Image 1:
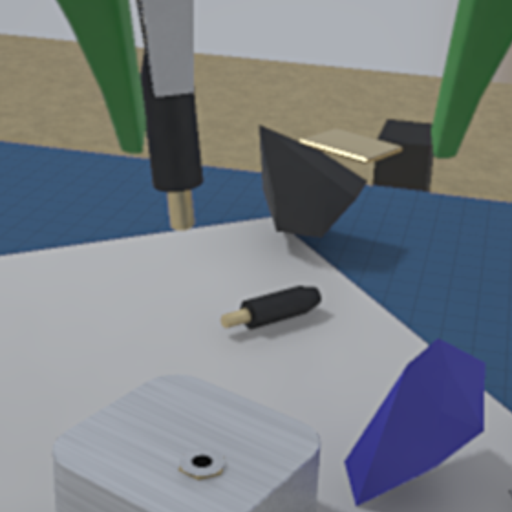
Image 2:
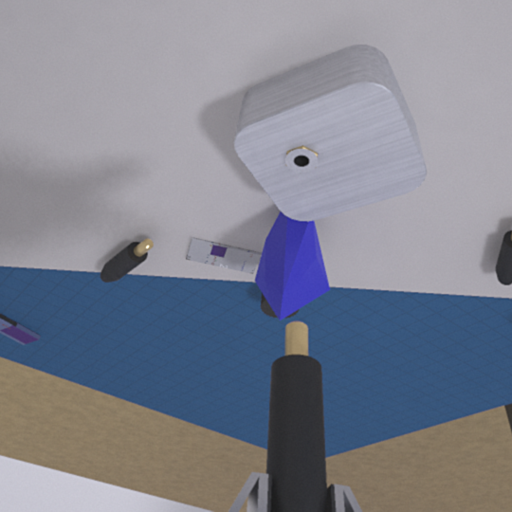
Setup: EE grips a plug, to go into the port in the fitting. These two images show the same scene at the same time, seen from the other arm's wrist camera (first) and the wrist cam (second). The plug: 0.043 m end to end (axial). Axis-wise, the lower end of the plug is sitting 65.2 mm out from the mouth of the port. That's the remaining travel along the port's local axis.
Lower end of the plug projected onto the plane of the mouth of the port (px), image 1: (181, 465)
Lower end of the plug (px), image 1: (183, 228)
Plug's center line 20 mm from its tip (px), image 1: (173, 145)
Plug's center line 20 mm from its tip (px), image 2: (296, 409)
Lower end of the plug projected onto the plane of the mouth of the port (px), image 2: (303, 149)
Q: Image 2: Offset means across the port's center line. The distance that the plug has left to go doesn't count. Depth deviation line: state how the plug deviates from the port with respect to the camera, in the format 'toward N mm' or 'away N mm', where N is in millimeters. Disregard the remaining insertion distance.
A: toward 5.4 mm
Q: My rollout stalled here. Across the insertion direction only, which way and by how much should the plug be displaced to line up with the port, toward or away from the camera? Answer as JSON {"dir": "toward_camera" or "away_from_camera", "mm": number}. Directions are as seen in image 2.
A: {"dir": "away_from_camera", "mm": 5.4}
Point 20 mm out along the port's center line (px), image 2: (299, 202)
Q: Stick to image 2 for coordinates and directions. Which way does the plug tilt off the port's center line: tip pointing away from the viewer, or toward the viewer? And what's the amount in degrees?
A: 6° away
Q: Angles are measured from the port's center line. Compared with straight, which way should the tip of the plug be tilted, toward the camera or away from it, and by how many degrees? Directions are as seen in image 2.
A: Toward the camera, 6°
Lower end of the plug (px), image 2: (296, 325)
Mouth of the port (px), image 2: (301, 160)
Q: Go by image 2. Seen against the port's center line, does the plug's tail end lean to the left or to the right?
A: Right
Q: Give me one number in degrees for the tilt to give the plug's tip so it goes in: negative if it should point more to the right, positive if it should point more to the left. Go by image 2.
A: -2°
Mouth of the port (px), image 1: (202, 461)
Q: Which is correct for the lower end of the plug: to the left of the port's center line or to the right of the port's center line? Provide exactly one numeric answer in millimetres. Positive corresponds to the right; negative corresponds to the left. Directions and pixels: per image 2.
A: 0.4
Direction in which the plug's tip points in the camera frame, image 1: [0.06, 0.92, 0.39]
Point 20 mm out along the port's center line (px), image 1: (203, 394)
